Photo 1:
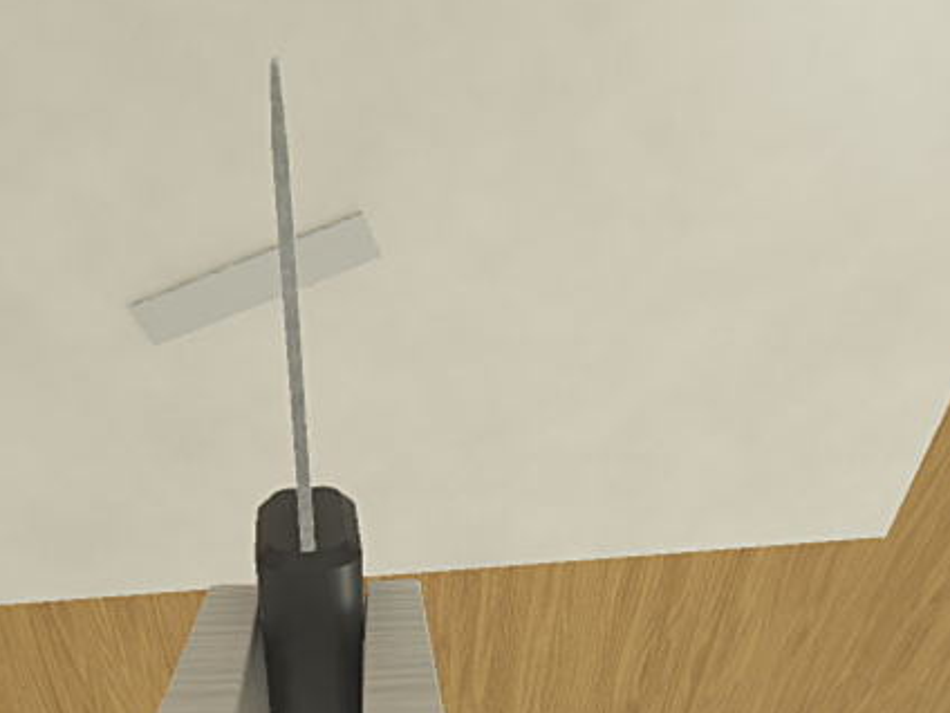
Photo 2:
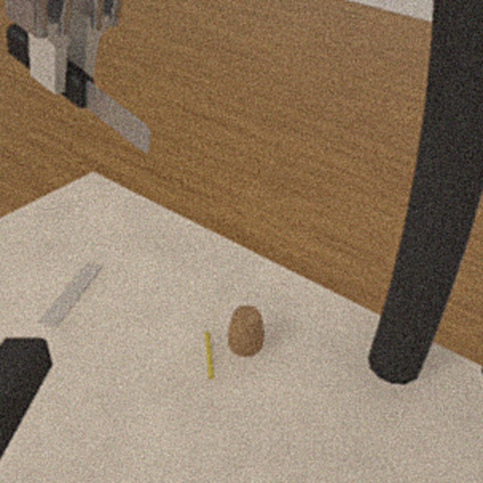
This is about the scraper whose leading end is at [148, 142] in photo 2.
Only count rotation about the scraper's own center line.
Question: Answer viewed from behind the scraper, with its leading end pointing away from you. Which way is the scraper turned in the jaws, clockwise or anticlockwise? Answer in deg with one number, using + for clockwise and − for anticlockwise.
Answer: 5
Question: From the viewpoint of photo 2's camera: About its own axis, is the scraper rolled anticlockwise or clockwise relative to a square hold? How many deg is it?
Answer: Anticlockwise, 5 deg
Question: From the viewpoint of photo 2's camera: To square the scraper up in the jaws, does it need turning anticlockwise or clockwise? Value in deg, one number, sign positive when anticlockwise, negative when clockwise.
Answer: -5
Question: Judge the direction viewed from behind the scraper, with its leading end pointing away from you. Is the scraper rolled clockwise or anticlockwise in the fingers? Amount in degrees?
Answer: Clockwise, 5 deg
